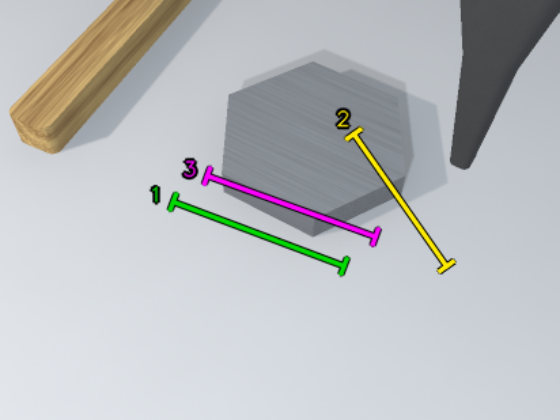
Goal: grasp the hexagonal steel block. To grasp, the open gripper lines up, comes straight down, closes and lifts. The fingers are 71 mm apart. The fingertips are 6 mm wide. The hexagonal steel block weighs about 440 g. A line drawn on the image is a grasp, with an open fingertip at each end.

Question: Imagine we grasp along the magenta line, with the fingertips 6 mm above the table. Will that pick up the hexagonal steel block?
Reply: No
